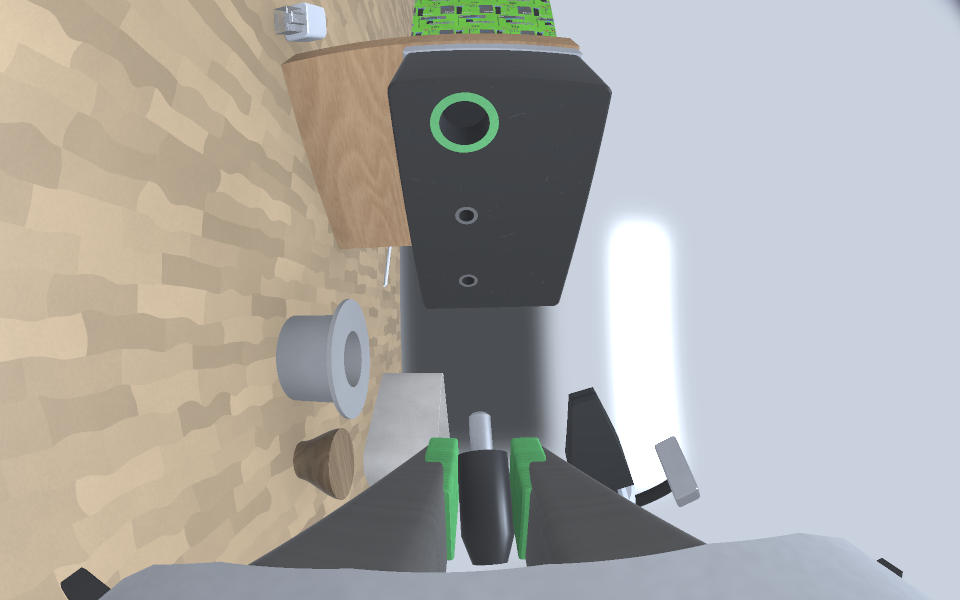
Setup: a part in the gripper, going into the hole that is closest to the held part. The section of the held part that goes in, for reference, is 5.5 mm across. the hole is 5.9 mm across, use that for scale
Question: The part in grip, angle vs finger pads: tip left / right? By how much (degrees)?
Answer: Left, 4°
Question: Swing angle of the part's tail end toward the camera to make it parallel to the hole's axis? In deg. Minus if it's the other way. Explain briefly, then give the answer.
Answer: If it were straight, the part would be seen about 71° from end-on
It's seen about 71° from end-on
Its tail end leans 71 - 71 = 0°
So: 0
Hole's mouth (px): [466, 215]
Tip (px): [479, 414]
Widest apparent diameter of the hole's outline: 15 px
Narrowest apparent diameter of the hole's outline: 12 px
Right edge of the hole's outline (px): [474, 215]
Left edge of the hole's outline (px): [458, 215]
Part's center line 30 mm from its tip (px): [487, 531]
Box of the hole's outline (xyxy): [458, 209, 474, 221]
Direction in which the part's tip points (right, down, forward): [-0.07, -0.80, 0.60]
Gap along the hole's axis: 76.8 mm
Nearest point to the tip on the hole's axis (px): [469, 414]
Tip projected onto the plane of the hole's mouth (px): [472, 215]
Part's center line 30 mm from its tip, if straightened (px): [483, 531]
